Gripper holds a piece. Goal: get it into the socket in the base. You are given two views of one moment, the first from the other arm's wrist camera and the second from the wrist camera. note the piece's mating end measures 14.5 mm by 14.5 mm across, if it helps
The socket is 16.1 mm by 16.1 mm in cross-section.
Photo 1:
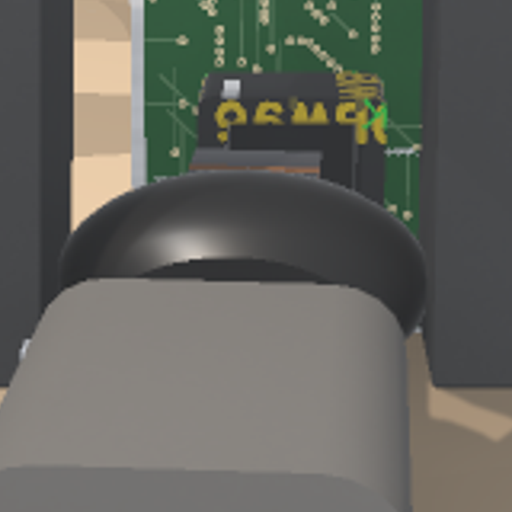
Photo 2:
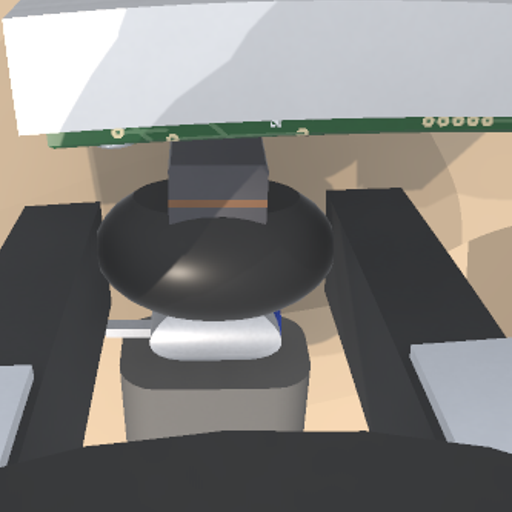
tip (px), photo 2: (217, 146)
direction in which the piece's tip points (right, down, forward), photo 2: [0.04, -0.84, -0.54]
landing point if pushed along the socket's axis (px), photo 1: (261, 170)
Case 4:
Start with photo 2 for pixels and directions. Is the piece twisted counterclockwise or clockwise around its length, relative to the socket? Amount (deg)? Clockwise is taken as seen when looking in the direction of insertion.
0°
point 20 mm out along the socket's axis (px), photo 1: (289, 261)
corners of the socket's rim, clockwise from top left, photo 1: (226, 124), (357, 125), (354, 247), (225, 246)
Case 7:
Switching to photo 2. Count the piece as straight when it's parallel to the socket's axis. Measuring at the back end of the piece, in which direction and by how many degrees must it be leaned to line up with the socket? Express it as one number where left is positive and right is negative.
-3°
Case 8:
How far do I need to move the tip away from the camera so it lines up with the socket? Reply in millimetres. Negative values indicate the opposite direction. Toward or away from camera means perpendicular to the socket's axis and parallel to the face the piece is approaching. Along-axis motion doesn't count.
2.2
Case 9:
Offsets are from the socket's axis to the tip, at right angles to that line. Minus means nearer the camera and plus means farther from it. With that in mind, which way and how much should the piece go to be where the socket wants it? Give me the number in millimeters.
+2.2 mm
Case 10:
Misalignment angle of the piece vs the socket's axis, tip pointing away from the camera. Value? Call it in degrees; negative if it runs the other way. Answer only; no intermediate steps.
0
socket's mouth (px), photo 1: (290, 186)
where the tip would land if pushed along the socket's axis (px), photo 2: (214, 80)
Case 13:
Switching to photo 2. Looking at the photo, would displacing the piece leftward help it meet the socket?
No
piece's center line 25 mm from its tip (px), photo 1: (236, 314)
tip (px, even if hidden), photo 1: (258, 206)
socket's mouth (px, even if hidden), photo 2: (239, 75)
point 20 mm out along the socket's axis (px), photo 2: (242, 195)
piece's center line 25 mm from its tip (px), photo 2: (215, 284)
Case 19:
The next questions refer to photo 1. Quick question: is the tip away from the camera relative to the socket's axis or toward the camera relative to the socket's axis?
toward
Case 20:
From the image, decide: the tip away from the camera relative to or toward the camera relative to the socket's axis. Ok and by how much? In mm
toward, 2.0 mm
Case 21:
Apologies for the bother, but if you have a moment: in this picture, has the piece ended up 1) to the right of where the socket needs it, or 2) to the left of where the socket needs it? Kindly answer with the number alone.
2
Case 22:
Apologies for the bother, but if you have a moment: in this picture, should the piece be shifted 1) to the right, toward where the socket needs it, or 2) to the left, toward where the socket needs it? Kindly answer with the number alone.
1
